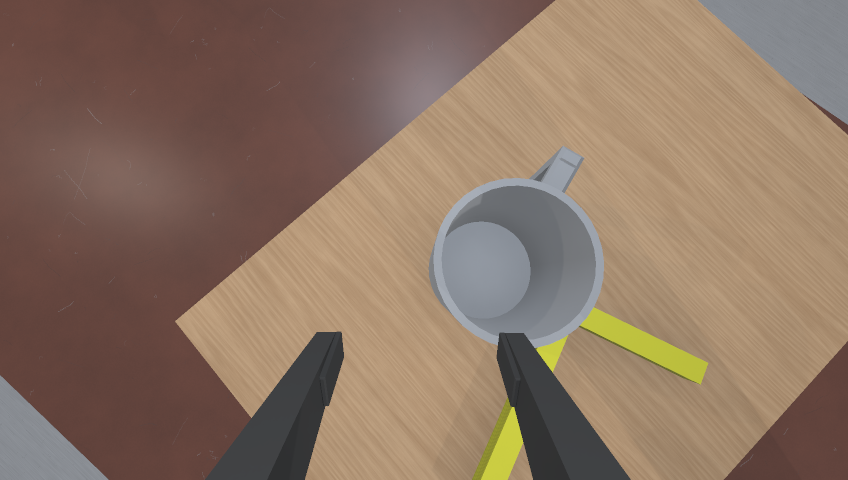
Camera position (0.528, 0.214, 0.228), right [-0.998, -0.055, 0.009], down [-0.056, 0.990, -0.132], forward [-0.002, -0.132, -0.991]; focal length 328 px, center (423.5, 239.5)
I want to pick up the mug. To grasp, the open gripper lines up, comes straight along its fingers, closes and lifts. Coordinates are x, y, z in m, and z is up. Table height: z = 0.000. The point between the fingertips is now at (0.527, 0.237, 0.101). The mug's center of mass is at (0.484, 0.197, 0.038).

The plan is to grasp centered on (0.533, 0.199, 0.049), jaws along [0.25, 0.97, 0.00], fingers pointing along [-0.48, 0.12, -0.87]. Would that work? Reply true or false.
false
